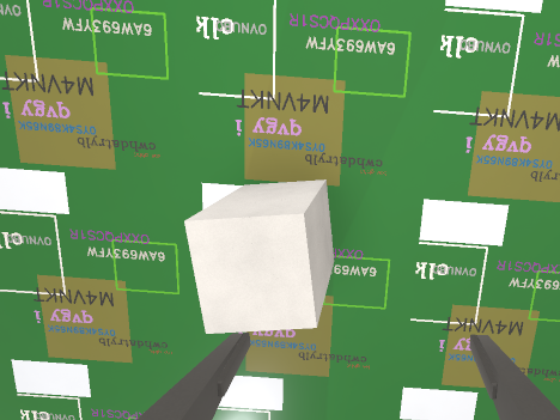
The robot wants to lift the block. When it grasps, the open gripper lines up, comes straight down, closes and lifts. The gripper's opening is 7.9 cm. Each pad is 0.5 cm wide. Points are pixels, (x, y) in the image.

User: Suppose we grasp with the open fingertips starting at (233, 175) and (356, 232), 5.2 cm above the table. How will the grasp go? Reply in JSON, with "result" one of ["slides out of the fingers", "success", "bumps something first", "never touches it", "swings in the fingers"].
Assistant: {"result": "slides out of the fingers"}
